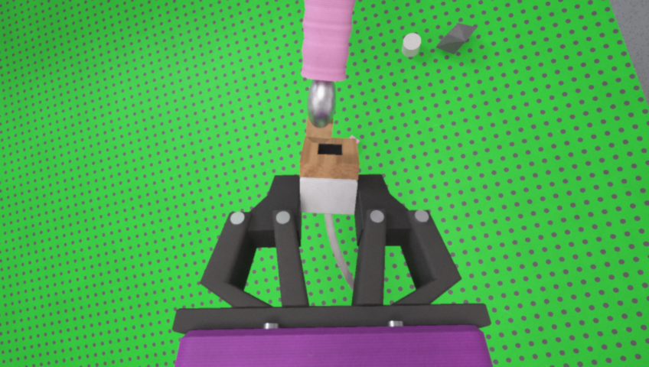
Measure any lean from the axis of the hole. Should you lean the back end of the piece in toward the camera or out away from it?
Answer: away
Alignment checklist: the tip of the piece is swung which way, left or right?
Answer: left
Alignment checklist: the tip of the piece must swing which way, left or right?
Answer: right
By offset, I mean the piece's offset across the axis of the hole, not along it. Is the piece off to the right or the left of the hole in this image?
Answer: The left
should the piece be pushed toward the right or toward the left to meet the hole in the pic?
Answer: toward the right
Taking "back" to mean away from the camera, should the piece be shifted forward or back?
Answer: back
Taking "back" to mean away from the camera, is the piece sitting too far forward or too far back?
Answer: too far forward
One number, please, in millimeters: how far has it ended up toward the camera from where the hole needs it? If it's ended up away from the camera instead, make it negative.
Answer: +8.9 mm
